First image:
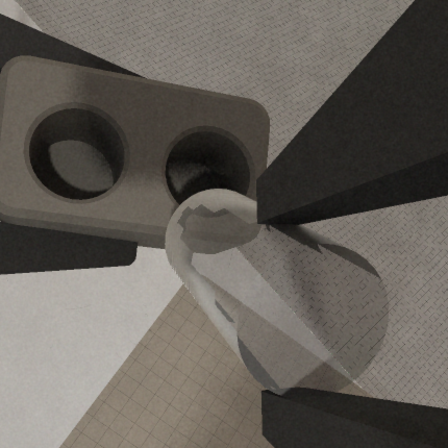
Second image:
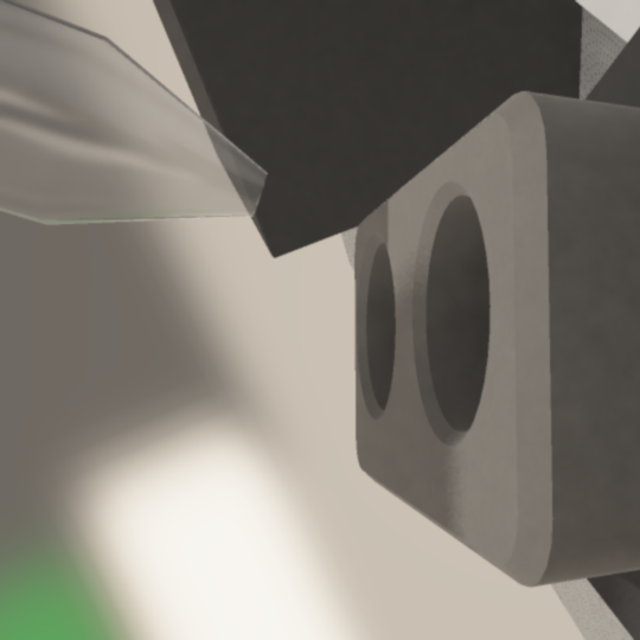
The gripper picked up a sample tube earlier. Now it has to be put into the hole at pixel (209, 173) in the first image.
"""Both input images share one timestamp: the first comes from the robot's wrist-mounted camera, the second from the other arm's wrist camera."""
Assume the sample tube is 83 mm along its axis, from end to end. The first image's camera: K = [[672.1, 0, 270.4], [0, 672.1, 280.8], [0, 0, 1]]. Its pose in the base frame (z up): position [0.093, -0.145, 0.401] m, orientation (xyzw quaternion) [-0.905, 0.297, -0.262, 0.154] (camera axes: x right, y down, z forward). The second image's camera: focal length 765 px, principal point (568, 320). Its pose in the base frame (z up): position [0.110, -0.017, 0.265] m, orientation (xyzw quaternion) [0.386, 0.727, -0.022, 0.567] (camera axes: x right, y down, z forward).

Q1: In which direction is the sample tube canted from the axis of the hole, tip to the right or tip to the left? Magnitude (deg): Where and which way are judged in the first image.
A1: 1 degree left
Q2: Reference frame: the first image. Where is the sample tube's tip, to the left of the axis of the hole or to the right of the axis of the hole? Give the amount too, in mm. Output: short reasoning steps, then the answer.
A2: Tip at (197, 224), hole at (209, 173)
Gap along the axis ≈ 16.2 mm
Pushed straight in, it lands at (185, 231)
Its miss has a component of 24.3 px to the left
Scale that way ≈ 3.43 px/mm
Offset = 24.3 / 3.43 = 7.1 mm
Answer: 7.1 mm left
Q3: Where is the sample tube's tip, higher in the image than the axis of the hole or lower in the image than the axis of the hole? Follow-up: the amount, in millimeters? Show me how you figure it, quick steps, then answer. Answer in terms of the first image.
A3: Tip at (197, 224), hole at (209, 173)
Gap along the axis ≈ 16.2 mm
Pushed straight in, it lands at (185, 231)
Its miss has a component of 59.0 px toward the bottom of the picture
Scale that way ≈ 3.47 px/mm
Offset = 59.0 / 3.47 = 17.0 mm
Answer: 17.0 mm lower
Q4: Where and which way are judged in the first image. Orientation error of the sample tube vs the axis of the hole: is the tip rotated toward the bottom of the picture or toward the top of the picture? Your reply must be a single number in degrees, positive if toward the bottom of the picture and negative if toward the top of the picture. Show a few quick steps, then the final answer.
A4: Tip at (197, 224)
50 mm back along its center line: (252, 270)
If it were straight, that would be at (252, 191)
The difference has a component of 77.3 px toward the bottom of the picture
At about 5.17 px/mm, that's 77.3 / 5.17 = 15.0 mm
Its back end leans asin(15.0 / 50) = 17° that way, so its tip points toward the top of the picture
Answer: -17
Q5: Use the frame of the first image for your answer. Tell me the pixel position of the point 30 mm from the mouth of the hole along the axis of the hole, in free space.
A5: (237, 149)
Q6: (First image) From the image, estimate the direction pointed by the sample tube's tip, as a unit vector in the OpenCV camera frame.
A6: [-0.31, -0.26, 0.91]
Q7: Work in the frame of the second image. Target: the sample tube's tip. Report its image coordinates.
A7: (260, 194)
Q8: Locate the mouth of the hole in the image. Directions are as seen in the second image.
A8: (374, 326)
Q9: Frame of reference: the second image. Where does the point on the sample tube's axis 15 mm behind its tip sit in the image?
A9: (139, 152)
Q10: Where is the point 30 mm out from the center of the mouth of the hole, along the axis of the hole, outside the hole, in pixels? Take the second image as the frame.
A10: (145, 326)
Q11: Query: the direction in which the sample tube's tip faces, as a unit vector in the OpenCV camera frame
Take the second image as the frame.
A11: [0.88, 0.30, 0.37]
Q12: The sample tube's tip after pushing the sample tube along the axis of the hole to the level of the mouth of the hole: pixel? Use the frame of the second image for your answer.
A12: (381, 202)
